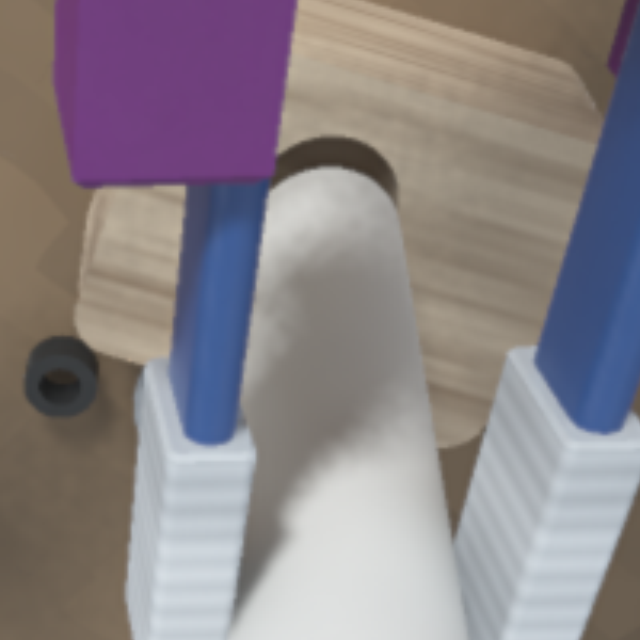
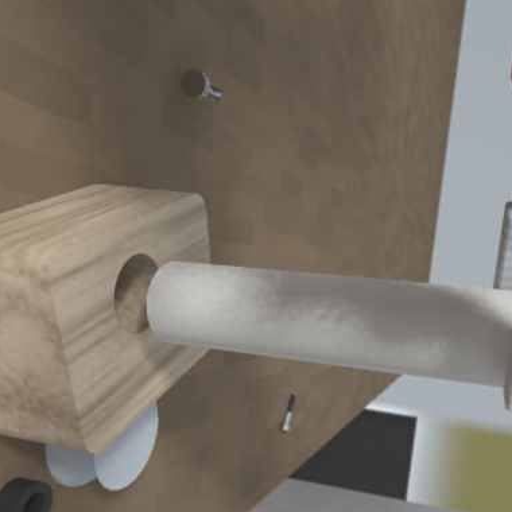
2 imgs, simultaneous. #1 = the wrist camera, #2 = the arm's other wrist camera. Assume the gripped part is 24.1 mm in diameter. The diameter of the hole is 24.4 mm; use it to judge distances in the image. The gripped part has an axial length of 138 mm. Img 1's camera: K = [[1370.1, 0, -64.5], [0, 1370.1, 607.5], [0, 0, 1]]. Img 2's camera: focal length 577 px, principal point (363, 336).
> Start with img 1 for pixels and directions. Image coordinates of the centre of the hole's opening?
(322, 206)
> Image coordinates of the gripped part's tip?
(322, 241)
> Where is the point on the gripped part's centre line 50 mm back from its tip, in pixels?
(328, 383)
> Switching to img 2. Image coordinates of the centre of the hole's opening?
(139, 294)
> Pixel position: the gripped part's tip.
(173, 302)
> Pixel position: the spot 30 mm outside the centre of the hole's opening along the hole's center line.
(231, 306)
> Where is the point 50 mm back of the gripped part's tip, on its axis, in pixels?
(330, 319)
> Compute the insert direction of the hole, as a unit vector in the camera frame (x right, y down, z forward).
[-0.97, -0.14, 0.19]
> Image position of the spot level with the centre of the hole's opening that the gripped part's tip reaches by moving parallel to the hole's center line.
(138, 297)
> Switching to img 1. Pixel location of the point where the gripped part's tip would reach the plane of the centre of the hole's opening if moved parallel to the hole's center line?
(317, 210)
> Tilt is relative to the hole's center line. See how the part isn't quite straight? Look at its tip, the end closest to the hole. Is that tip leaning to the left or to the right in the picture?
Right
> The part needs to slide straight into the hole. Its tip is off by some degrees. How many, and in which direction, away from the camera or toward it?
6 degrees, away from the camera.
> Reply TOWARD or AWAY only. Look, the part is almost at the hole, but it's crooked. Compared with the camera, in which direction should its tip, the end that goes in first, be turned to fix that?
TOWARD
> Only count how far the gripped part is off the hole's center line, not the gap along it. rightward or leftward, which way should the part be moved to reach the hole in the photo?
rightward
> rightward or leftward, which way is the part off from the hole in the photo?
leftward
